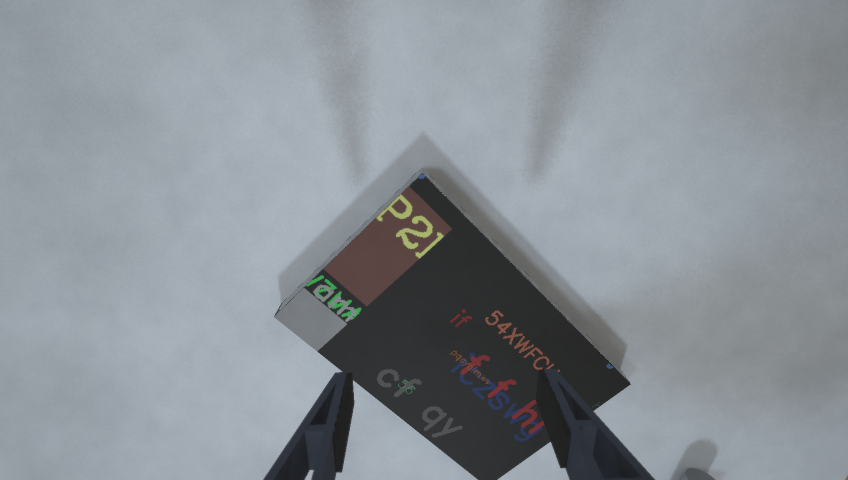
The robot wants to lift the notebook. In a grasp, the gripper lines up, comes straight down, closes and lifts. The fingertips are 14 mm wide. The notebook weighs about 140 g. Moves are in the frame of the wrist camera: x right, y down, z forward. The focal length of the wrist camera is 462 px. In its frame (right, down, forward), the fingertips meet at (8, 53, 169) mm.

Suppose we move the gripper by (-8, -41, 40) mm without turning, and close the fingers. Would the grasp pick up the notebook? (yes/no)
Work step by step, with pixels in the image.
Open fingertips: (349, 267) and (497, 265)
Their height above the table: 6 mm
Way in: a finger hits the notebook at (503, 258).
Answer: no
